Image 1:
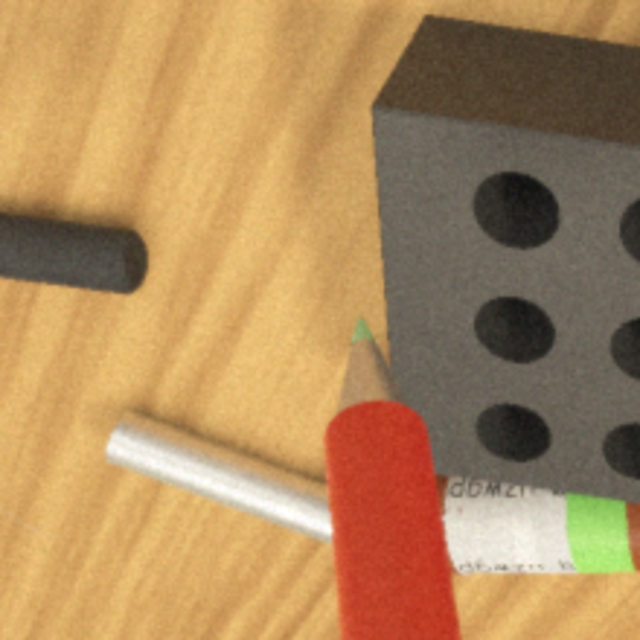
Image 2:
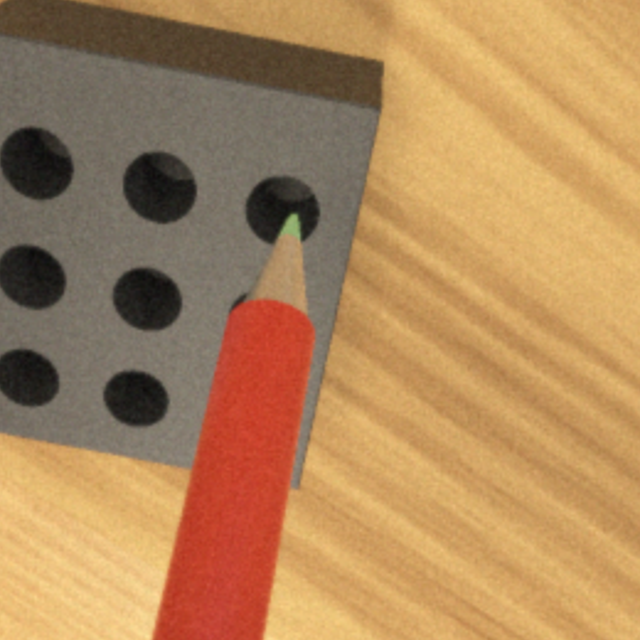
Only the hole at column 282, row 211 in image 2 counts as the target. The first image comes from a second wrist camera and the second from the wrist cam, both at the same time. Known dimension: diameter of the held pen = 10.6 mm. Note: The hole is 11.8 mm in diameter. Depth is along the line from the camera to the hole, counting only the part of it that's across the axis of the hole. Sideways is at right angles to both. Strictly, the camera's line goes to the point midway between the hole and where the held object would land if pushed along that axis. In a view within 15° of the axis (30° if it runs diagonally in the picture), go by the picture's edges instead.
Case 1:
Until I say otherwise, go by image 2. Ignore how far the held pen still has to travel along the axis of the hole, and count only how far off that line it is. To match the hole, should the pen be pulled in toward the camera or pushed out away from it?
Pushed out
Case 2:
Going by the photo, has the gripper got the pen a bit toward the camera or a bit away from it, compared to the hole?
A bit toward the camera, 12 mm.
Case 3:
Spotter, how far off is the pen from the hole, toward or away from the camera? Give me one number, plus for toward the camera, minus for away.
+12 mm
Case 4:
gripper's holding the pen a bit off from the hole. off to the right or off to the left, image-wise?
to the right
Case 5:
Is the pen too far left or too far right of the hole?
right
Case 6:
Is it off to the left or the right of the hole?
right
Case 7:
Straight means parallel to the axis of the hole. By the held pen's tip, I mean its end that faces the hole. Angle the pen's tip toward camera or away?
away
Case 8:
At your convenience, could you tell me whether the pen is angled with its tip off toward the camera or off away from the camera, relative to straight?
Toward
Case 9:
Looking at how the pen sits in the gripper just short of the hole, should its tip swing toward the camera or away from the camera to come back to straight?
Its tip should swing 20.2° away from the camera.
